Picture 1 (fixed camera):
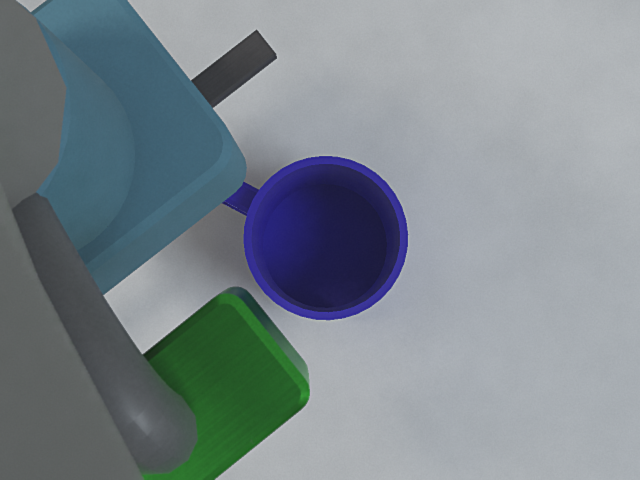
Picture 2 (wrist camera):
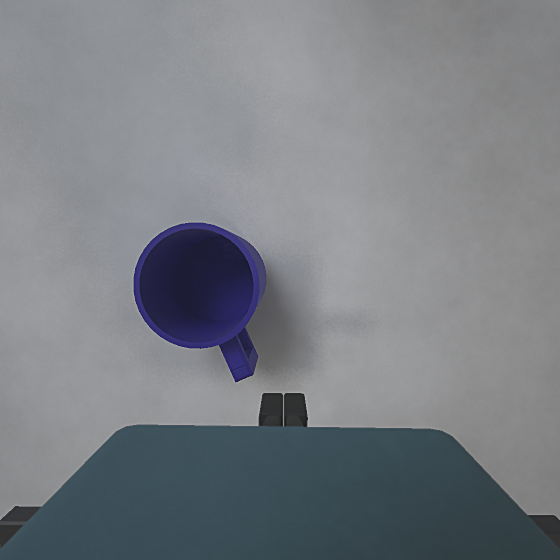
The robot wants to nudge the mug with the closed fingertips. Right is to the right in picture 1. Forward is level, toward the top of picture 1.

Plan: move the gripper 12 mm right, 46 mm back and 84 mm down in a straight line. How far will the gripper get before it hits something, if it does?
All the way
